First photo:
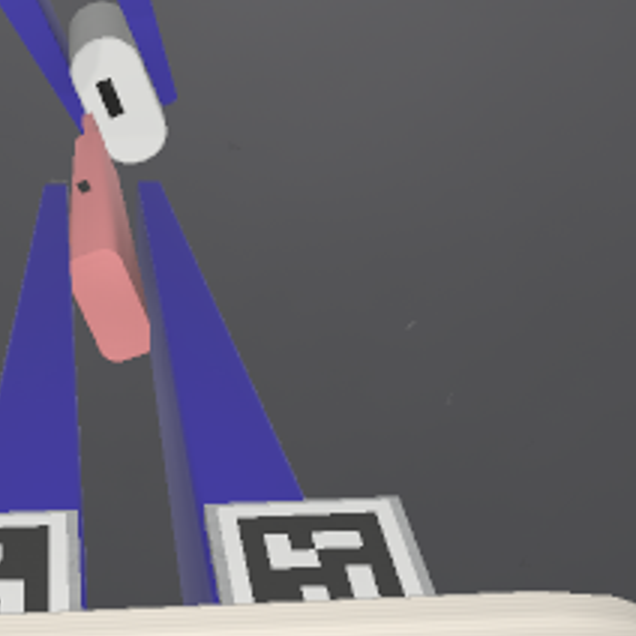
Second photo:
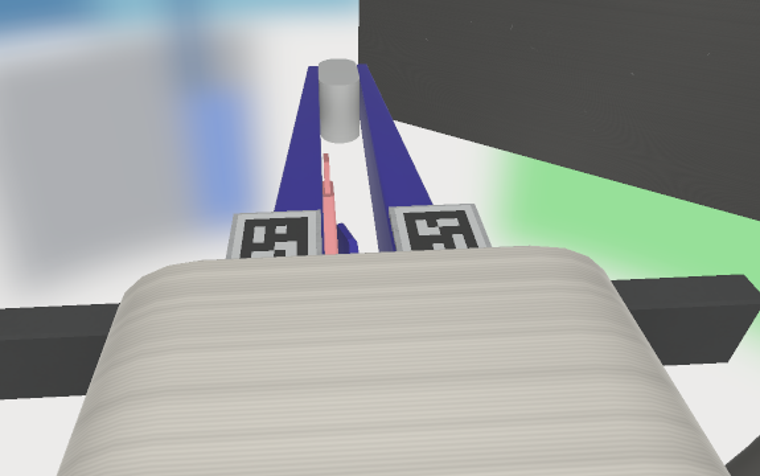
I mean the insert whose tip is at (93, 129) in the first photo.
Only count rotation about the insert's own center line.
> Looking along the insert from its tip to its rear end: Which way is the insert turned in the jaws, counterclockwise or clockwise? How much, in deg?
20° clockwise
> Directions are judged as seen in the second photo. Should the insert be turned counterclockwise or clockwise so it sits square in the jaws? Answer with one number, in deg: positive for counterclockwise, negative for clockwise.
20
